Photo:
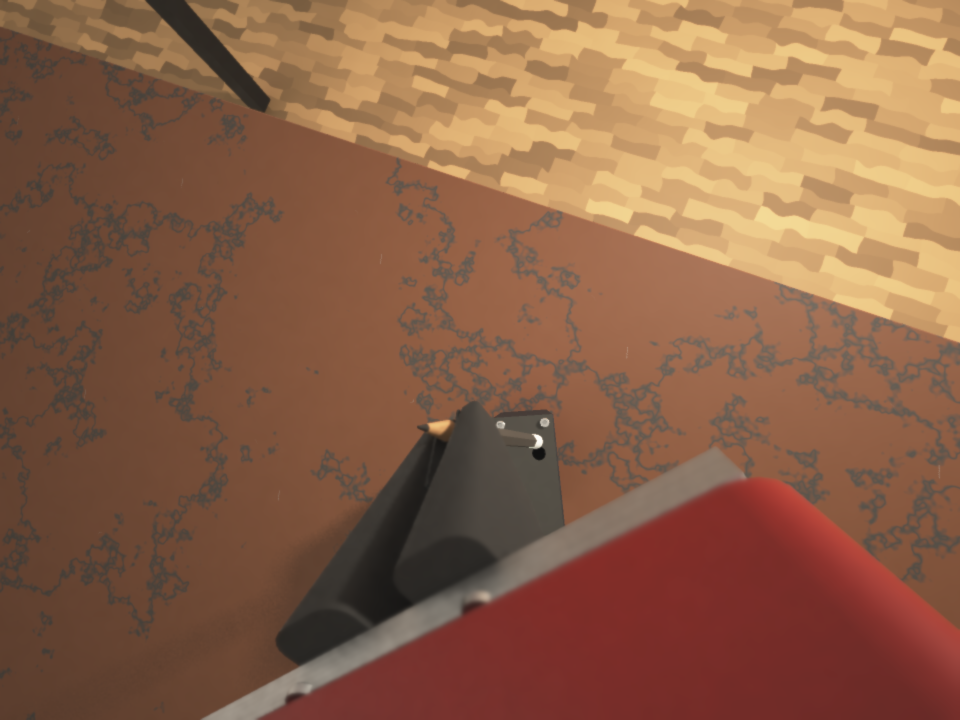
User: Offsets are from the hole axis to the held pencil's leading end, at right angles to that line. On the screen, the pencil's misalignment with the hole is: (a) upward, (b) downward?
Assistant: (a) upward
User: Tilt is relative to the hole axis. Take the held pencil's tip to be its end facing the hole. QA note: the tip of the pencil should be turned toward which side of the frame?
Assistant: Left
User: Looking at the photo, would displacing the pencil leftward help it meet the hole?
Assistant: No
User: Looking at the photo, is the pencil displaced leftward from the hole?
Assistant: Yes
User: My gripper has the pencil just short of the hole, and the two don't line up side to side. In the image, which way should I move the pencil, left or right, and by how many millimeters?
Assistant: Right, 1.6 mm
